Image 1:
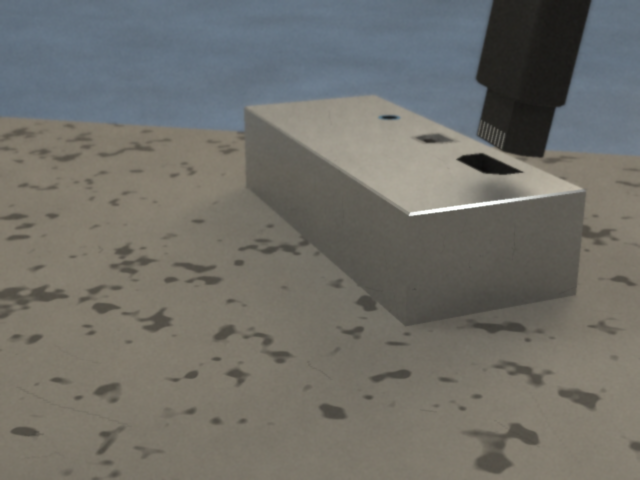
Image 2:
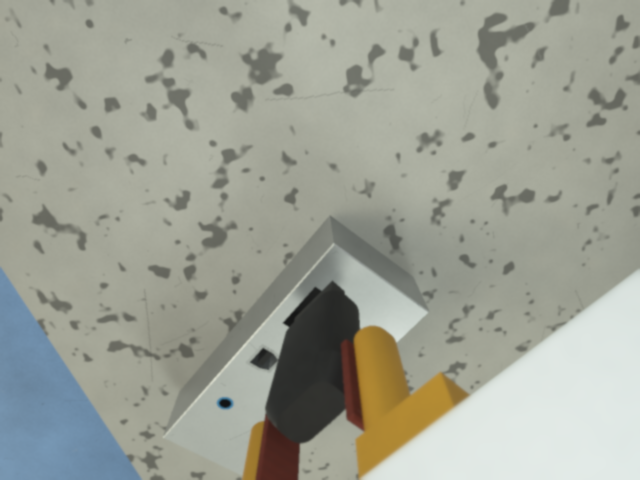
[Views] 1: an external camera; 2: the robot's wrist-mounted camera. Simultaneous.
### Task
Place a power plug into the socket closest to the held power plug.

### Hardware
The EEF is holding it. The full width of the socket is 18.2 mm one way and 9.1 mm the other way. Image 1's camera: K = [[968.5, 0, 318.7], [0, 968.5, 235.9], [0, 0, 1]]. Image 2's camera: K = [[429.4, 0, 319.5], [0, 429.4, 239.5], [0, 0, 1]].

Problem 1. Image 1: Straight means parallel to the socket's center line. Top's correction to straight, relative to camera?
2° toward the camera.

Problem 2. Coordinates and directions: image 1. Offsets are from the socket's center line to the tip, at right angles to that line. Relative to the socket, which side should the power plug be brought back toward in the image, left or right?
Left

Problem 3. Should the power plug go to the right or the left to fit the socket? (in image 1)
It should go to the left.

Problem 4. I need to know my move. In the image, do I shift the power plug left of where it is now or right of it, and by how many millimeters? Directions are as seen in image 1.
Left of it, 4.1 mm

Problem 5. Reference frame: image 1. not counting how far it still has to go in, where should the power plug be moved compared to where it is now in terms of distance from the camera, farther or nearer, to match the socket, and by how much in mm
farther, 6.3 mm

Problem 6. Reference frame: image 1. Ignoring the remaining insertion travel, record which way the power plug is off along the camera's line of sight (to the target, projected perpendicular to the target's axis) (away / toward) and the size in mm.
Toward, 6.3 mm

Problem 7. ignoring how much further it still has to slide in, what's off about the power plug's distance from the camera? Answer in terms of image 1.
it's too close

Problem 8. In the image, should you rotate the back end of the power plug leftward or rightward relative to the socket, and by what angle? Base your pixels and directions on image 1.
Leftward, 9°

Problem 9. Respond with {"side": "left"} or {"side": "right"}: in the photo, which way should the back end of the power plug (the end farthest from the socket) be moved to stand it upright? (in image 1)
{"side": "left"}
